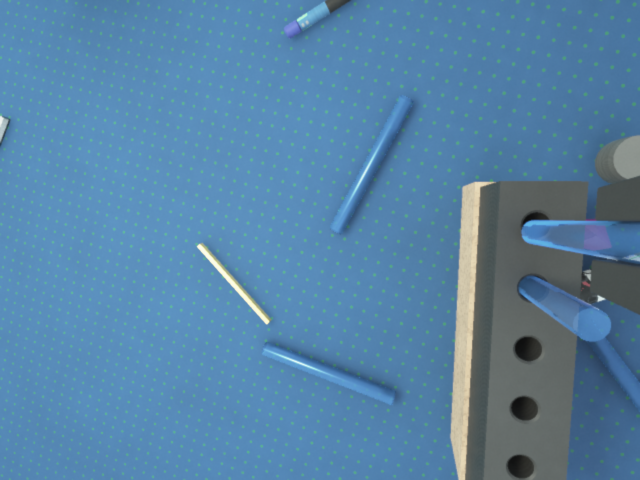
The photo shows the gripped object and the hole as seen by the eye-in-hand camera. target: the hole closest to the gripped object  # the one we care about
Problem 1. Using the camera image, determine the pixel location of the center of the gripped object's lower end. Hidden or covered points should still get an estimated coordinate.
[533, 232]
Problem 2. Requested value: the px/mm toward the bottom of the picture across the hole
2.5
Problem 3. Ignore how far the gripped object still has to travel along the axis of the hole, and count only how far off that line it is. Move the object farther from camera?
Yes
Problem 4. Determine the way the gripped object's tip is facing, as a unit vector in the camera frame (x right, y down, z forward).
[0.19, -0.05, 0.98]
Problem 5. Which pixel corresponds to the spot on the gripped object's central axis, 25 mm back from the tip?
[559, 234]
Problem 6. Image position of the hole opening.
[537, 225]
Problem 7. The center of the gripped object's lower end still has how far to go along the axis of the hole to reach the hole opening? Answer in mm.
3 mm
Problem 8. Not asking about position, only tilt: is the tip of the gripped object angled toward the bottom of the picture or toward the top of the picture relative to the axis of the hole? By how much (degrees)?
1° down
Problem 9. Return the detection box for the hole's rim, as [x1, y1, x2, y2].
[523, 212, 551, 238]
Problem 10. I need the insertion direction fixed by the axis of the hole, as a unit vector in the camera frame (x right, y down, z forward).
[0.21, -0.08, 0.97]
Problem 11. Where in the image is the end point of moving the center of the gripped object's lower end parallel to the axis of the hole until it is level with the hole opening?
[531, 231]
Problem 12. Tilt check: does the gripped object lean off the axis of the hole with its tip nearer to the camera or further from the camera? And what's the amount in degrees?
1° nearer
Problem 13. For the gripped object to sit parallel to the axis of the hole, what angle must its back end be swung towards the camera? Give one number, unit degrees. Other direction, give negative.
1
